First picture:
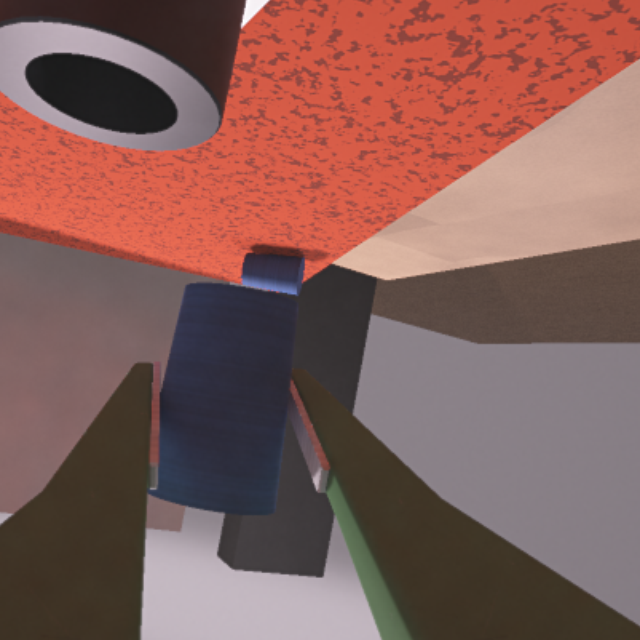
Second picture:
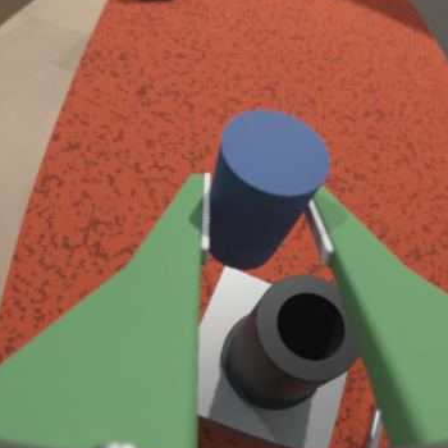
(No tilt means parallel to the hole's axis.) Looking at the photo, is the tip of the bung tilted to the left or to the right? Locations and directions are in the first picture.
To the left.
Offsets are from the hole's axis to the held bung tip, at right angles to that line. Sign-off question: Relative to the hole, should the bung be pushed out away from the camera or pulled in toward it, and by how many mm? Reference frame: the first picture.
In toward the camera, 15 mm
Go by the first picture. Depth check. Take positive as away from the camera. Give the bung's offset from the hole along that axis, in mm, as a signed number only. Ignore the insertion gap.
+15
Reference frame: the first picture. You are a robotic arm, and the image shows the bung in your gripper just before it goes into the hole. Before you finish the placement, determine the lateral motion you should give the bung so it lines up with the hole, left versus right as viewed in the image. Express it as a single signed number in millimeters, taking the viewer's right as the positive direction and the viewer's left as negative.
-27 mm
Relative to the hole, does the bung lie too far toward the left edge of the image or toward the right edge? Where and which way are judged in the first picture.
It lies too far toward the right edge.
